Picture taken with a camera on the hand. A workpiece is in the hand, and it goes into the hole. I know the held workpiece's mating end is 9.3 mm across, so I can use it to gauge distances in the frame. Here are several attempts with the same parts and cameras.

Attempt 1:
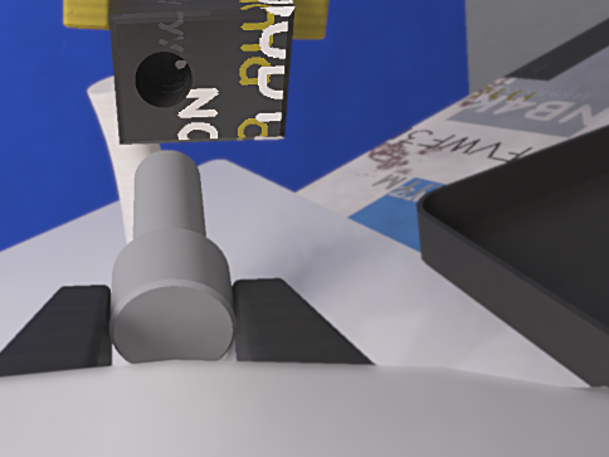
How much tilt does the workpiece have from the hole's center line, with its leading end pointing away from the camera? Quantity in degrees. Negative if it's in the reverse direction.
0
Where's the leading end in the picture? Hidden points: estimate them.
(167, 180)

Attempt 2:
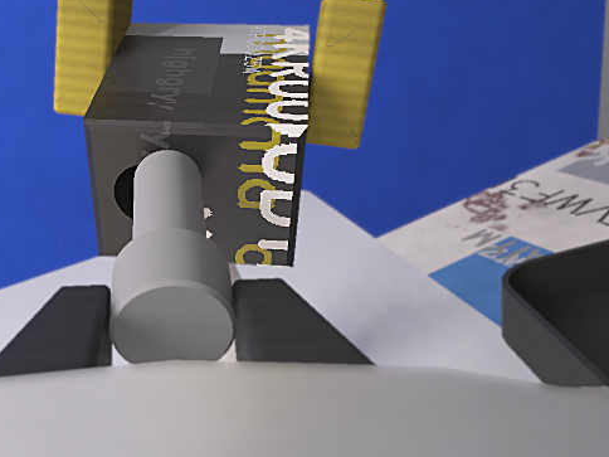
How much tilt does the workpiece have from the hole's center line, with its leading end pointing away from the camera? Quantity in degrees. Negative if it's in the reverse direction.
+3
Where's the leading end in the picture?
(167, 180)
